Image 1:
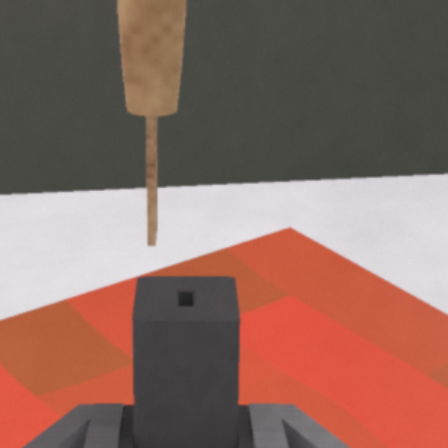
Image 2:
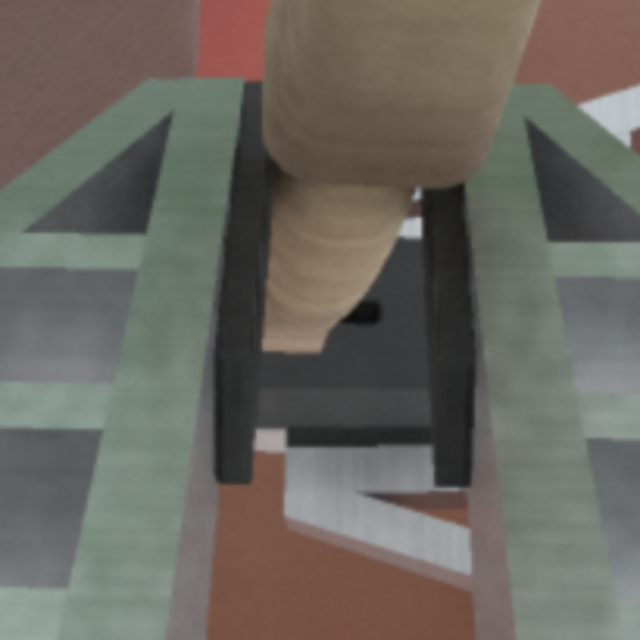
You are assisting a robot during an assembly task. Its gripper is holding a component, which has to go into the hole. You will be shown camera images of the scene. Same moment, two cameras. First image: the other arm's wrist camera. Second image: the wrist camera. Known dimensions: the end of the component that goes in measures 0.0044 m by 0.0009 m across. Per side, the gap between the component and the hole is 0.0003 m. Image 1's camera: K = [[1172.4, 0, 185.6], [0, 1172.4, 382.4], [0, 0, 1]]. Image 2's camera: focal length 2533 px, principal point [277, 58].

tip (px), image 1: [152, 238]
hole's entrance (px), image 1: [186, 297]
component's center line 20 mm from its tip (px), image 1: [152, 36]
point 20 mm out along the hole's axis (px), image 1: [186, 93]
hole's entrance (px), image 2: [341, 311]
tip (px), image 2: [285, 345]
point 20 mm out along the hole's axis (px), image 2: [342, 233]
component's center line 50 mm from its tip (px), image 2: [373, 94]
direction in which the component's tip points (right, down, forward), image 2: [-0.08, 0.33, 0.94]
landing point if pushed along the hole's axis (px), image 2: [287, 361]
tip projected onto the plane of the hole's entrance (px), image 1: [152, 286]
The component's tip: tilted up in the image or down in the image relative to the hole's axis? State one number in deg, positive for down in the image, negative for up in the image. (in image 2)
0.6
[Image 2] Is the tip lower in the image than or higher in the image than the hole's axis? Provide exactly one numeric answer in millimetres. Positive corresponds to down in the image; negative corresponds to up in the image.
3.4
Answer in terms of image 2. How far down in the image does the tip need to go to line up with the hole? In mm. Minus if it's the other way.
-3.4
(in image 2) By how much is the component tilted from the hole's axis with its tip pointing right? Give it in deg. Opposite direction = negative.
-5.6
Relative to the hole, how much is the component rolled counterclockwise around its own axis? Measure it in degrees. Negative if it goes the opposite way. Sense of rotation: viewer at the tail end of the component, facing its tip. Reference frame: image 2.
-0.4
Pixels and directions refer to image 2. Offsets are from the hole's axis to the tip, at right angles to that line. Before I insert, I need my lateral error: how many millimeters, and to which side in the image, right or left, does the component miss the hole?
3.6 mm, left
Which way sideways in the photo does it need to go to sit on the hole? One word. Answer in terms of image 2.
right
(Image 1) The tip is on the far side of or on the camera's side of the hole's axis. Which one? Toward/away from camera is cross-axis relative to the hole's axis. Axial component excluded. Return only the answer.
far side
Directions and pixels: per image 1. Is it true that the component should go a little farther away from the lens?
No
